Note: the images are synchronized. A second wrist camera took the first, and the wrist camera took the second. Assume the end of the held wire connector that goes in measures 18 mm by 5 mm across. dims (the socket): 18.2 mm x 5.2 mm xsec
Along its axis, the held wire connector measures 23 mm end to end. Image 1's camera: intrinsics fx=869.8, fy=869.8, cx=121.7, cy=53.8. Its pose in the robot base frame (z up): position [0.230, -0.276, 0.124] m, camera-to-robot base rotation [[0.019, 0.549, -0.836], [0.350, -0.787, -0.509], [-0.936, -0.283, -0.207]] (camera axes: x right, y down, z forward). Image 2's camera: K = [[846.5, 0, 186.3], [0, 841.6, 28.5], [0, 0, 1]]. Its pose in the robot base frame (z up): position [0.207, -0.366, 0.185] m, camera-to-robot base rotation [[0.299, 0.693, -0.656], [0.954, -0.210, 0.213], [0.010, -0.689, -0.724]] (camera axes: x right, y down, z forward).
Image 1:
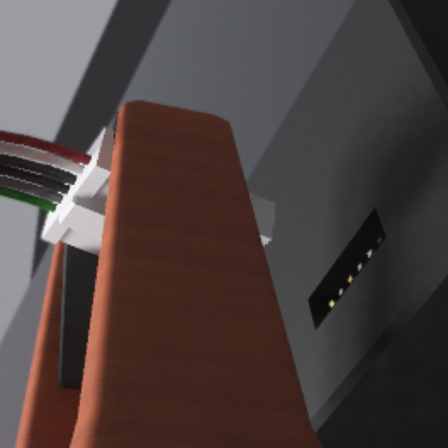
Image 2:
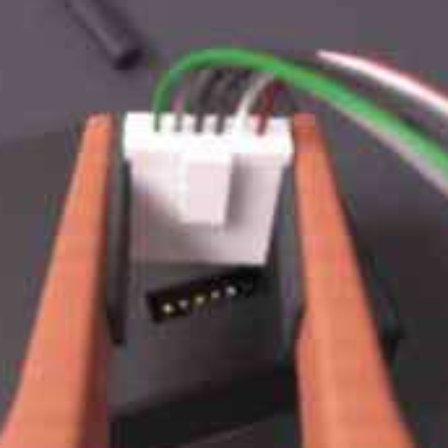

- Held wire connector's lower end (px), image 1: (239, 252)
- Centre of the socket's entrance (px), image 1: (344, 270)
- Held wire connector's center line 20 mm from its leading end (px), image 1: (93, 194)
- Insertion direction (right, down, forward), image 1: [0.94, 0.28, 0.21]
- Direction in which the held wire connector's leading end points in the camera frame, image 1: [0.91, 0.39, 0.16]
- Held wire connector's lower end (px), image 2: (197, 247)
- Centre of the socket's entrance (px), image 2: (208, 292)
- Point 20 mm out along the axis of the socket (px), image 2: (212, 222)
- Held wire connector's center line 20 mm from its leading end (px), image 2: (206, 149)
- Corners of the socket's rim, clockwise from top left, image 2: (144, 293), (259, 261), (271, 292), (153, 325)
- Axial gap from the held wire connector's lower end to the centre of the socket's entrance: 13.9 mm
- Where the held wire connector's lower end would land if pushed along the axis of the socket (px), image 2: (195, 294)
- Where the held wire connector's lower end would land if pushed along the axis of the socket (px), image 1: (337, 278)
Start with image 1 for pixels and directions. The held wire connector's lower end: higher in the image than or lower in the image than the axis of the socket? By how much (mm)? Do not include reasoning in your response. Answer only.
Lower, 1.2 mm
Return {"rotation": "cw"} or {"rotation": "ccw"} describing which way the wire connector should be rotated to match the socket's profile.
{"rotation": "ccw"}
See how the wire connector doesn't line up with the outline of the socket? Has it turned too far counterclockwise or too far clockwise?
clockwise
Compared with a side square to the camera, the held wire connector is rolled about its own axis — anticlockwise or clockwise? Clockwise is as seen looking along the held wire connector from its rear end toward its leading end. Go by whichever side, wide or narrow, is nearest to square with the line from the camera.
Anticlockwise
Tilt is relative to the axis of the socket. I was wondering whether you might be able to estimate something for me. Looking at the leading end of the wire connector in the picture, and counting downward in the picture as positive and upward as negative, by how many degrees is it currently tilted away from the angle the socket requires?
+7°
